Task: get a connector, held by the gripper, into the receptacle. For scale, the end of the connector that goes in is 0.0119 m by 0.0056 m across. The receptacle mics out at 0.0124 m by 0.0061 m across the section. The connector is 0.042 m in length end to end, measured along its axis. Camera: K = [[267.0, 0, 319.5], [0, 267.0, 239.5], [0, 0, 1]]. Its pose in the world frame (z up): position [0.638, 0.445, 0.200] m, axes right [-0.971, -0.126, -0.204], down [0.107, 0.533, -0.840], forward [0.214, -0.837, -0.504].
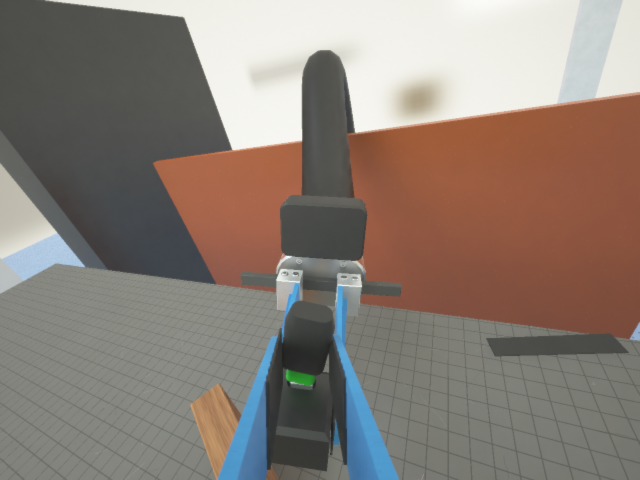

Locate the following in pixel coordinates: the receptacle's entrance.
(301, 381)

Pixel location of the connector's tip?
(300, 377)

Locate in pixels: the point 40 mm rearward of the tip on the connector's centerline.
(311, 314)

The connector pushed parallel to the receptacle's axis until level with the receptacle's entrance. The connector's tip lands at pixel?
(300, 382)

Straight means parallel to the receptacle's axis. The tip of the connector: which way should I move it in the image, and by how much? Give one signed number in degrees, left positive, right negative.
-6°

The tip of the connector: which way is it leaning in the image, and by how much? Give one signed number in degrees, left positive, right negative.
6°

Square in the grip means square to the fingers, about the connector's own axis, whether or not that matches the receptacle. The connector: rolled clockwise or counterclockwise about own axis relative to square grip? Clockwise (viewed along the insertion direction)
Clockwise

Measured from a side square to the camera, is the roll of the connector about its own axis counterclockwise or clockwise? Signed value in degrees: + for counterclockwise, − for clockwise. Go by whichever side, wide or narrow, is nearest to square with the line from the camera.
-2

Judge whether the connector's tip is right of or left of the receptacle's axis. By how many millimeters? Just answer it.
Left, 0.4 mm

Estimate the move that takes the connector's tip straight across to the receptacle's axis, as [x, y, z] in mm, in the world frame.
[-0.3, -0.5, -0.1]

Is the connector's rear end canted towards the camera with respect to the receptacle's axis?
Yes

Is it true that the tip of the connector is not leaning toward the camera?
Yes

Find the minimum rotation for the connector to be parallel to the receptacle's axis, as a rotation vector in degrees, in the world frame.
[0, 7, 0]

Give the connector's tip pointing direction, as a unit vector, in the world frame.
[0.34, -0.03, -0.94]
